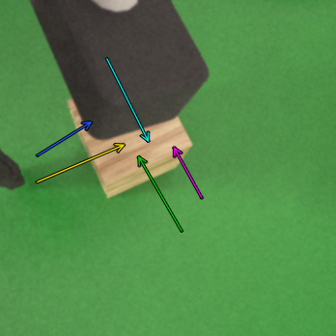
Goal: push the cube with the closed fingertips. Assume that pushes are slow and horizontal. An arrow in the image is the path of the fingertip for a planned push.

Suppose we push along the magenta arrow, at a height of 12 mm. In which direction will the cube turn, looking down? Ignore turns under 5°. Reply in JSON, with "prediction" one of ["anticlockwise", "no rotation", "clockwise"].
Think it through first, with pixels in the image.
The push goes from (201, 197) to (174, 147).
In the image, it goes mostly up.
The center of mass is at (127, 137). Projected to the push's height, it's at (126, 143).
The push's line passes right of the center of mass.
Pushing up, right of the center of mass, turns it counterclockwise.
Answer: {"prediction": "anticlockwise"}
